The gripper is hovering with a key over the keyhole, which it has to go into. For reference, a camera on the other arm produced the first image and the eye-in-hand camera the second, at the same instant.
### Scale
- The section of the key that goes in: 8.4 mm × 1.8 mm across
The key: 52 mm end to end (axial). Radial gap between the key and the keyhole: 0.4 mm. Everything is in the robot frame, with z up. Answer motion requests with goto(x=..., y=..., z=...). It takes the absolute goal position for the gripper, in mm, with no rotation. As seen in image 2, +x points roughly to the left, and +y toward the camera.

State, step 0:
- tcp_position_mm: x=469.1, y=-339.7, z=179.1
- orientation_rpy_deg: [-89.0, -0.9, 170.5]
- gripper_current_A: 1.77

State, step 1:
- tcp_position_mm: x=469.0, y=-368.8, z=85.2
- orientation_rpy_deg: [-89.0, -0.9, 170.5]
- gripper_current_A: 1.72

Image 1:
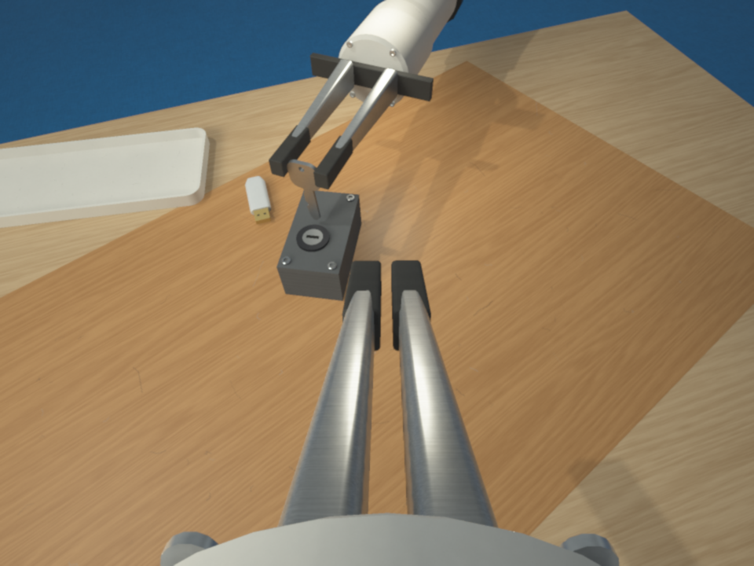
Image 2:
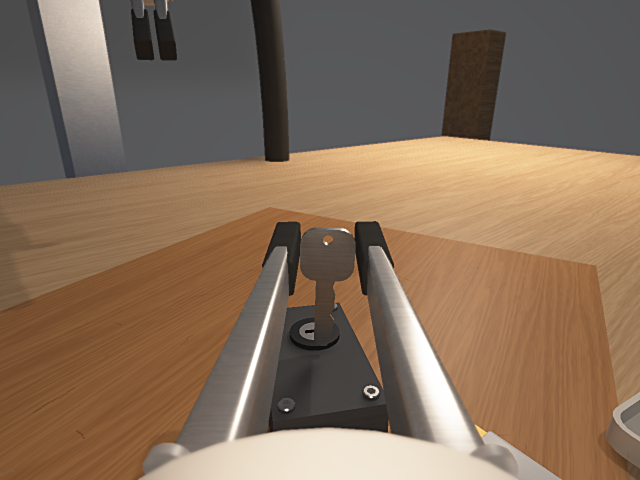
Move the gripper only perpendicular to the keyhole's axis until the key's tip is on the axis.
goto(x=470.8, y=-383.6, z=85.2)

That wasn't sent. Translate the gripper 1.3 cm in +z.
goto(x=469.0, y=-368.8, z=98.2)

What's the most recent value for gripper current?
1.72 A
